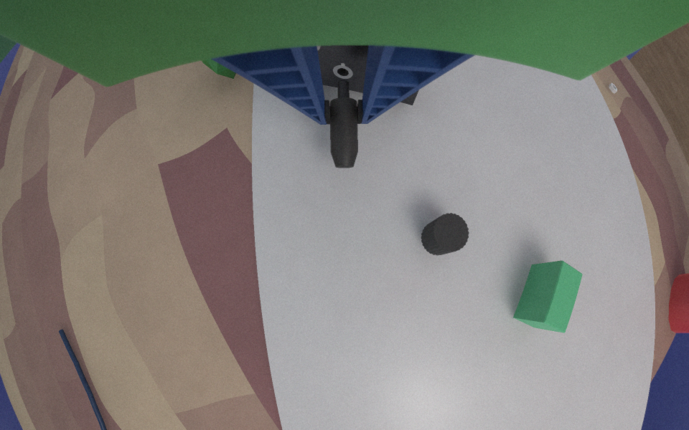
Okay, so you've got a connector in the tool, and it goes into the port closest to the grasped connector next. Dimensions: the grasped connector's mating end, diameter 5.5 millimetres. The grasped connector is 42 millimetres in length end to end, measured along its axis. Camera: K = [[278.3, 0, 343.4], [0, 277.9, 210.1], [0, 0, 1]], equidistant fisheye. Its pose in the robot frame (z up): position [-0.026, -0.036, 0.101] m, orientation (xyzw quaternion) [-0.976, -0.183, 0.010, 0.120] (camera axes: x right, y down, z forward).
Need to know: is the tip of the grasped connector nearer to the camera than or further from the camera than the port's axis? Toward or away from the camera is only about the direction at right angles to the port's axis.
Nearer
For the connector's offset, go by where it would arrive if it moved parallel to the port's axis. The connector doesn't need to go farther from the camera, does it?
Yes, it does.
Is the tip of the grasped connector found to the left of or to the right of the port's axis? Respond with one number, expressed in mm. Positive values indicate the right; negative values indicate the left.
2
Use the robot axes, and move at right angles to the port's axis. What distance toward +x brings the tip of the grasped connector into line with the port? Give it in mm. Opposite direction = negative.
-3
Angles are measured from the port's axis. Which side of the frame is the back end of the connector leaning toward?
Right
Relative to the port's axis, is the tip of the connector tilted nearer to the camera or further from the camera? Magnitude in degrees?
12° nearer
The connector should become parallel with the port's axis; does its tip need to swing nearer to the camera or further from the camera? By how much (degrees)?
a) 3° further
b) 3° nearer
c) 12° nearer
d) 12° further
d
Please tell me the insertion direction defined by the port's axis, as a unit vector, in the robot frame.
[-0.12, 0.99, 0.00]
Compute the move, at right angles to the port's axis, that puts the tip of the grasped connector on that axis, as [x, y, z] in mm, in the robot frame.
[-2.7, -0.3, -4.8]
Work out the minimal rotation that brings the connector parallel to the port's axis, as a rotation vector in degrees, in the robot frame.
[-14, -2, -15]
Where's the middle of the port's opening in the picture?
[342, 72]
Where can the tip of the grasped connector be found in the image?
[343, 81]
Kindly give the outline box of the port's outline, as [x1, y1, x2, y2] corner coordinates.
[337, 68, 348, 76]
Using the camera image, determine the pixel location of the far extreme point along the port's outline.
[341, 75]
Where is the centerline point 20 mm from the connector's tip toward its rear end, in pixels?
[343, 120]
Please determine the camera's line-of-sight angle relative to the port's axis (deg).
49
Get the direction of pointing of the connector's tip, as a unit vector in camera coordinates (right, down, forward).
[-0.01, -1.00, -0.01]
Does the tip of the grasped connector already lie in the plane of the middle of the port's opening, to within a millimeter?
No
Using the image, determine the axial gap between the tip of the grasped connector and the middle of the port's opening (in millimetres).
10
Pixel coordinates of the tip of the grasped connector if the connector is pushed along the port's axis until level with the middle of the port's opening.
[348, 66]
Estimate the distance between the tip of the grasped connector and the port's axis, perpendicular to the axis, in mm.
5
